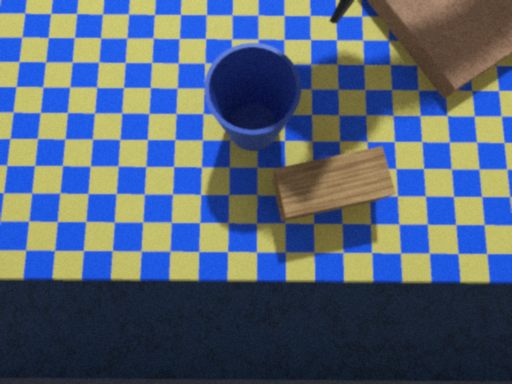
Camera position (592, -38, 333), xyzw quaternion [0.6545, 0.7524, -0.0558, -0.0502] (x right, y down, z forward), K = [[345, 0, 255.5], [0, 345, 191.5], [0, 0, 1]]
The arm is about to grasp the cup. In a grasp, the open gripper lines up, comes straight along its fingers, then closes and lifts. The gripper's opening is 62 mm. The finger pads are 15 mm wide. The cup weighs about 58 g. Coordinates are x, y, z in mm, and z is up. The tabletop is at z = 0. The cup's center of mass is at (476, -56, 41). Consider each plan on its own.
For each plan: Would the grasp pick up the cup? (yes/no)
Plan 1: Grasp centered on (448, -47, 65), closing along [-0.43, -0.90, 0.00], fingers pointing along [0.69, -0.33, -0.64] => no
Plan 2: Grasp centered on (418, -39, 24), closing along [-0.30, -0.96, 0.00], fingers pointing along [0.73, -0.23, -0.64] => no
